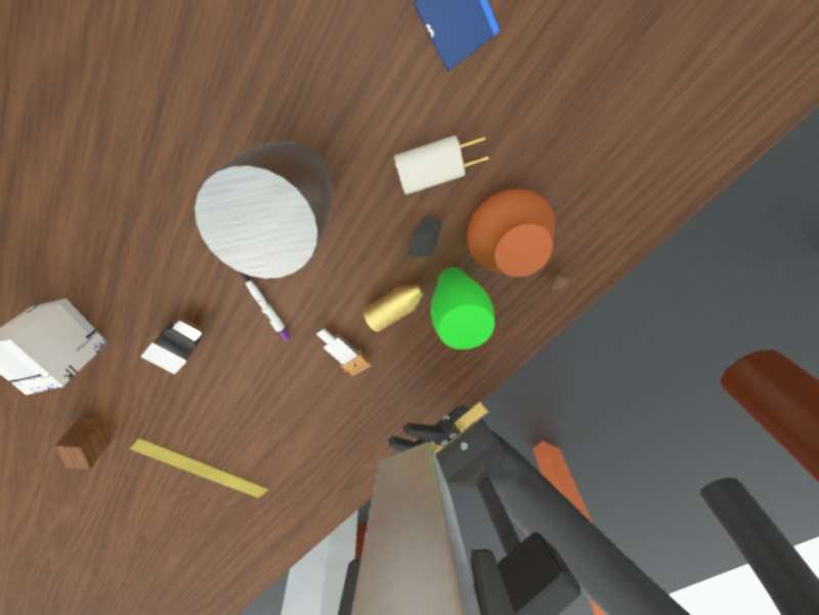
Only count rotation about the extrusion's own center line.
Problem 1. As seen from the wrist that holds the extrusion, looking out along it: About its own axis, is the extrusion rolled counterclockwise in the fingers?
yes
